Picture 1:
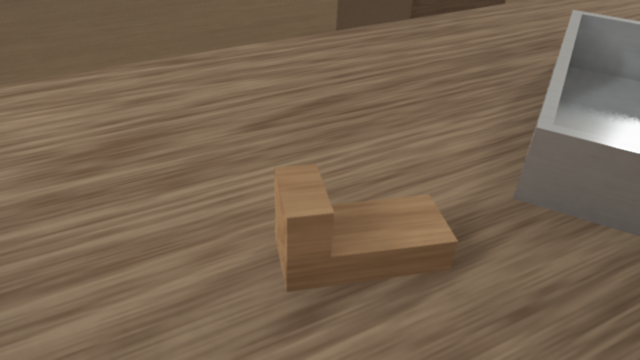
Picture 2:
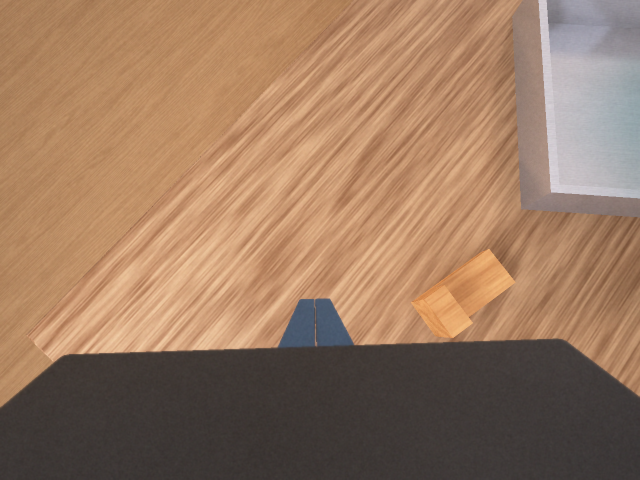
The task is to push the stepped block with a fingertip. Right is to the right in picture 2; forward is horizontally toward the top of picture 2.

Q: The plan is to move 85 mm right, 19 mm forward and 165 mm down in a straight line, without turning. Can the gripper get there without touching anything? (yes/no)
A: no
